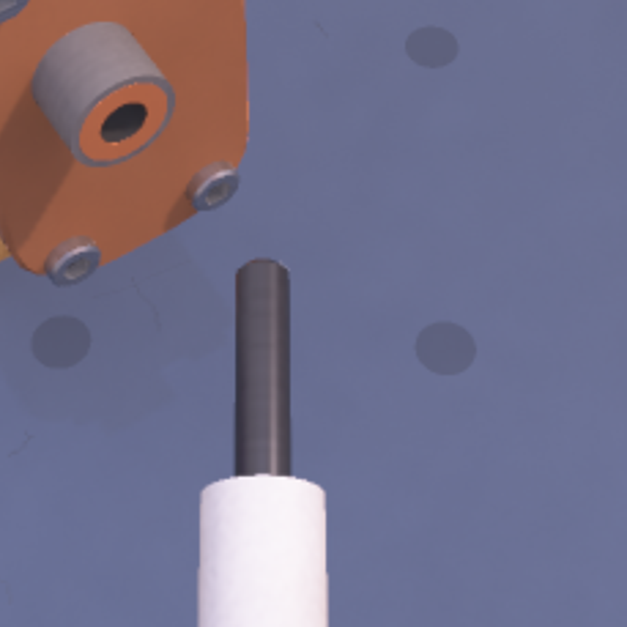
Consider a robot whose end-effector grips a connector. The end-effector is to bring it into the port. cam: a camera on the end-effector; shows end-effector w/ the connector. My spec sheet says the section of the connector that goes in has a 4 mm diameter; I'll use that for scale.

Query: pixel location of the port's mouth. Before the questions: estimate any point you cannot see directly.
[123, 122]
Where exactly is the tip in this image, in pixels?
[262, 267]
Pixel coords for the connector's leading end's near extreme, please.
[257, 258]
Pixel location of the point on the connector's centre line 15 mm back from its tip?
[262, 455]
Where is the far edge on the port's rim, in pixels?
[133, 135]
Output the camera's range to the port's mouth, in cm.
10.6 cm
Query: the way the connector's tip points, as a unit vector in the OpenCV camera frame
[0.00, -0.91, 0.41]
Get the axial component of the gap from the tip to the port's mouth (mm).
19.7 mm
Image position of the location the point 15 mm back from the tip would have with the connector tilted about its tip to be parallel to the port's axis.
[378, 420]
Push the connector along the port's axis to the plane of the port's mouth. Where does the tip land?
[131, 93]
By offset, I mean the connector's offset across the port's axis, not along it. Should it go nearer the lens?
No
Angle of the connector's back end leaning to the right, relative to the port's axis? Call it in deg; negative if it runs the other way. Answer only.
-32
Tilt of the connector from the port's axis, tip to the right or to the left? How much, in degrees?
right, 32°
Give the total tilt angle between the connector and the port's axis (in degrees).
33°
